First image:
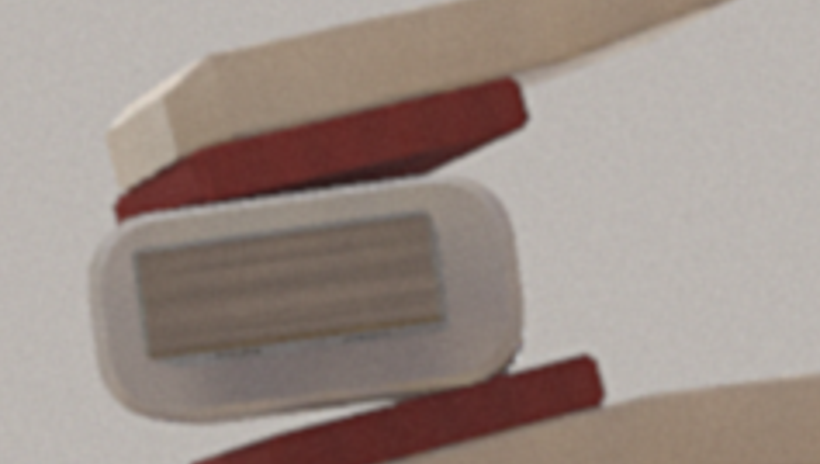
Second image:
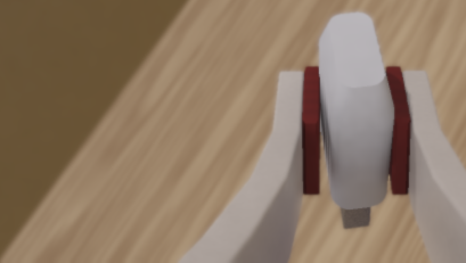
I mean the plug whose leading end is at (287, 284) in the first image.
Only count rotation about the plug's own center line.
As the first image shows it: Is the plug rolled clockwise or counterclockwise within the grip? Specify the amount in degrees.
7.7 degrees clockwise

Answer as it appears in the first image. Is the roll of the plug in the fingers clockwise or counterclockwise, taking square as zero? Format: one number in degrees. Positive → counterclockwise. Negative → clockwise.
-7.7

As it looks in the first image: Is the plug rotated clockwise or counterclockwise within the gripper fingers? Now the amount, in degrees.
7.7 degrees clockwise

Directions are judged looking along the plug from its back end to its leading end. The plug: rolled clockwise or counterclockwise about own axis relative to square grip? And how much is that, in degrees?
7.7 degrees counterclockwise
